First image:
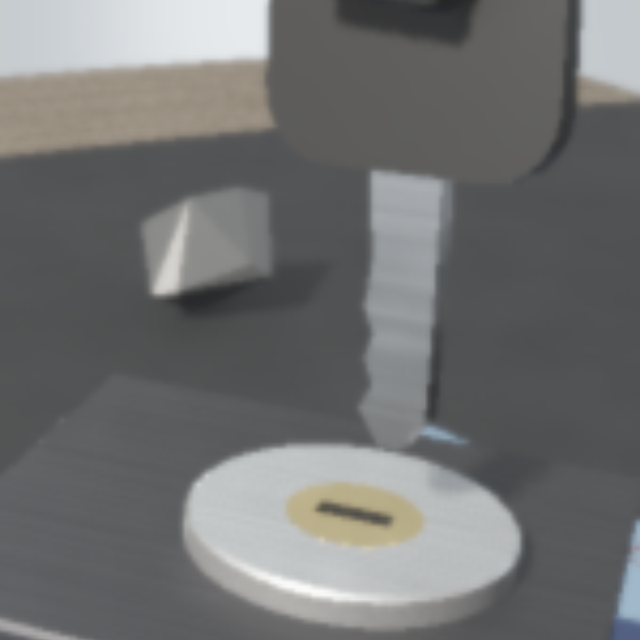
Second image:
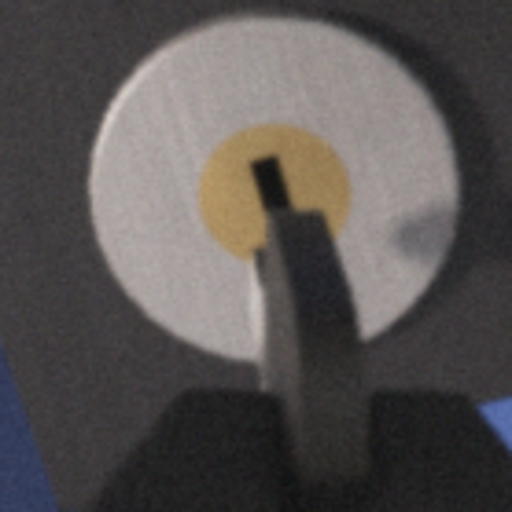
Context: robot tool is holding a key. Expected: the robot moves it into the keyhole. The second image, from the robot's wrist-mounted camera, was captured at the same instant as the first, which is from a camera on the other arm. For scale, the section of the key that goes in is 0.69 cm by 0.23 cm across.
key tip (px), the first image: [393, 444]
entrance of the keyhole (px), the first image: [354, 514]
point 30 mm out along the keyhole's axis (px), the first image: [390, 195]
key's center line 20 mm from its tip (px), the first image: [409, 218]
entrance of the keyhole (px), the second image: [274, 195]
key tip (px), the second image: [264, 274]
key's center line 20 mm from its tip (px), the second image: [284, 369]
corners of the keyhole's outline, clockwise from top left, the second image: [247, 161], [277, 153], [301, 230], [272, 237]
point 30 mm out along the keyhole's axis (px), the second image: [261, 366]
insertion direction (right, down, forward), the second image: [0.01, -0.19, 0.98]
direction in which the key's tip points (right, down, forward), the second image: [-0.09, -0.08, 0.99]
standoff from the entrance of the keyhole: 8.2 mm
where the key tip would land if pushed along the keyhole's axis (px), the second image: [267, 232]
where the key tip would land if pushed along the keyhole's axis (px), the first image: [382, 527]
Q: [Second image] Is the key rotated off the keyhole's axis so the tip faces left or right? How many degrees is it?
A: left, 5.5°
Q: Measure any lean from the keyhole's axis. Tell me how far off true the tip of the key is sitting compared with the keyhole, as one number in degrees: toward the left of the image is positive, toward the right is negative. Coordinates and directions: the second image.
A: 5.5°
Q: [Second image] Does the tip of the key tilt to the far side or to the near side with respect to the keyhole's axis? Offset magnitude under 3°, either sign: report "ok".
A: far side
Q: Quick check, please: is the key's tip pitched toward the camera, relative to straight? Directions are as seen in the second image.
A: No
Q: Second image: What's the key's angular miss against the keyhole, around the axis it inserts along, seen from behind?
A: 16.4 degrees clockwise
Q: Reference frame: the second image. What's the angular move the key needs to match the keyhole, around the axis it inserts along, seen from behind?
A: 16.4 degrees counterclockwise
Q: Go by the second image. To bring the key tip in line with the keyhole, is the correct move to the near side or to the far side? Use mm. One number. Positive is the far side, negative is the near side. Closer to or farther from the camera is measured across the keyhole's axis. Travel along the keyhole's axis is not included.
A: -3.3
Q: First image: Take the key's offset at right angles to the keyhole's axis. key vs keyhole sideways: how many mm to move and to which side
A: 2.7 mm, left
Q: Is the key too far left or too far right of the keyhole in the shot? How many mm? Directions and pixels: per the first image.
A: Right, 2.7 mm
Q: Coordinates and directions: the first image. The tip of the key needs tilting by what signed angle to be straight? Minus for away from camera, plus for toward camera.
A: -8.0°
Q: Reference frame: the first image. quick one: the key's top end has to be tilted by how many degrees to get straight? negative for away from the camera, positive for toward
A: +8.0°
